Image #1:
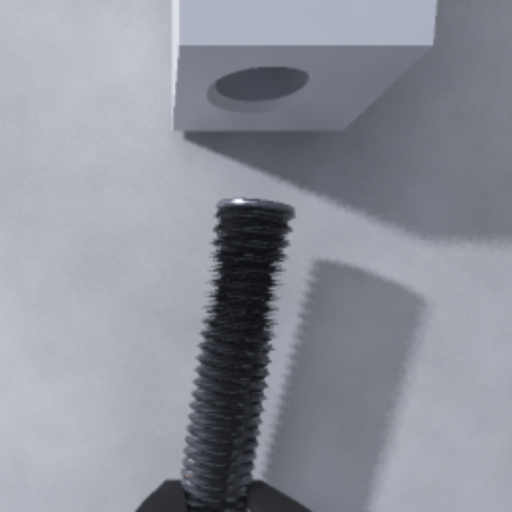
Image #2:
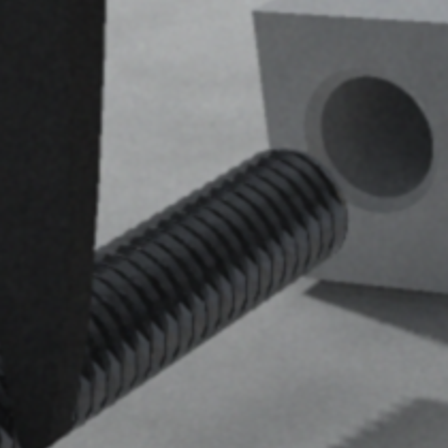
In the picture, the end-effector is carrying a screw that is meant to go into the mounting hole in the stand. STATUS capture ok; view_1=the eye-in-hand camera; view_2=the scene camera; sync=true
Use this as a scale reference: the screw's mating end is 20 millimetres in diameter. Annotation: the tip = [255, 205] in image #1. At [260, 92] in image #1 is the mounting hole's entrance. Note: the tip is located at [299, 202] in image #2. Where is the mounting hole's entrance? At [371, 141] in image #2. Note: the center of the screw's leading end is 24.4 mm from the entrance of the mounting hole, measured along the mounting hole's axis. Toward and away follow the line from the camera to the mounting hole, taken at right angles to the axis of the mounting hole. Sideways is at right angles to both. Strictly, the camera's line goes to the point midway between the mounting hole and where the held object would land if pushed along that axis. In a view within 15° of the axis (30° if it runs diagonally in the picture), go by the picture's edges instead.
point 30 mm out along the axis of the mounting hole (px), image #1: [256, 228]
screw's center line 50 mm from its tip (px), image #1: [226, 404]
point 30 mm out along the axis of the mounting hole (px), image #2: [279, 202]
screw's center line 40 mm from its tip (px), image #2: [138, 304]
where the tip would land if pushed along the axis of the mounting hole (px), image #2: [372, 153]
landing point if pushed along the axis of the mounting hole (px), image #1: [259, 95]

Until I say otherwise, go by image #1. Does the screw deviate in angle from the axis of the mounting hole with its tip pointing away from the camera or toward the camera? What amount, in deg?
toward, 2°

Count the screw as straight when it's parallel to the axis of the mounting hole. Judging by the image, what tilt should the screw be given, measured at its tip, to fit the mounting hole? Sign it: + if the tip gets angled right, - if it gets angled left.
-7°

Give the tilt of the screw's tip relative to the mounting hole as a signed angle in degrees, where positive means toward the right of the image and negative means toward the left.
+7°

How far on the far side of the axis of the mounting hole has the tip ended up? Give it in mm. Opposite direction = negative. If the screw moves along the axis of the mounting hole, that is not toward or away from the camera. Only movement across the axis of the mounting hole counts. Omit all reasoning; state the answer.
+2.0

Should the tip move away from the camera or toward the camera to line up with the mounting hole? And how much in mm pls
toward, 2.0 mm

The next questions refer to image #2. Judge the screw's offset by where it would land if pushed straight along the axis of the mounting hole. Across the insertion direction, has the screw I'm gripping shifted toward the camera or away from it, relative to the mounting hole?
It has shifted away from the camera.

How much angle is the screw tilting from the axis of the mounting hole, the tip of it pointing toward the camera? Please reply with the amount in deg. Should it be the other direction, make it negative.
+7

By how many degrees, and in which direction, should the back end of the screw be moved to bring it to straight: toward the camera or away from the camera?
7°, toward the camera
